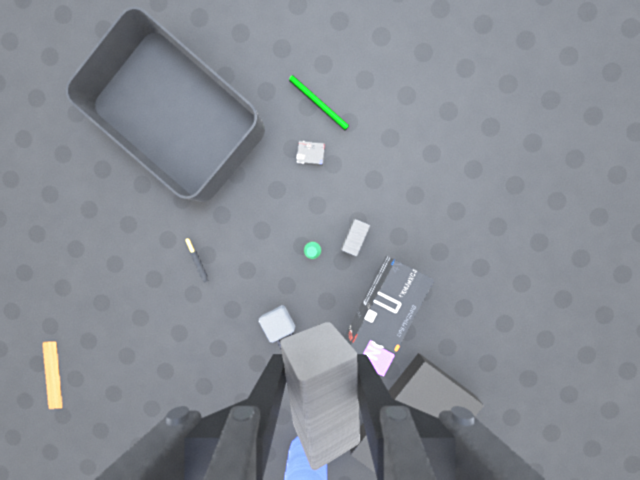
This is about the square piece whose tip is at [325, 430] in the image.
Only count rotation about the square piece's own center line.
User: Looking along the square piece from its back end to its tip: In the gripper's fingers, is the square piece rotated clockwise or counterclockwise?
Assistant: Counterclockwise
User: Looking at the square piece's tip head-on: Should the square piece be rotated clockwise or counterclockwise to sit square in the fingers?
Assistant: Counterclockwise
